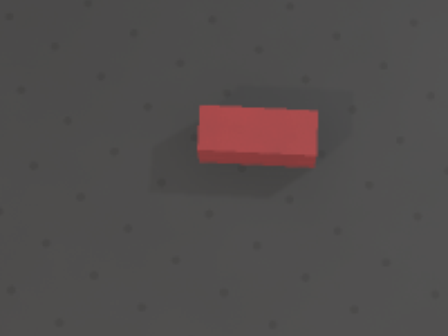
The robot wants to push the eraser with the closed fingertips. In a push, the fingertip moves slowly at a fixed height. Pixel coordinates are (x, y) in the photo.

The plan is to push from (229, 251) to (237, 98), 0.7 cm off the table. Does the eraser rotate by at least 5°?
Yes
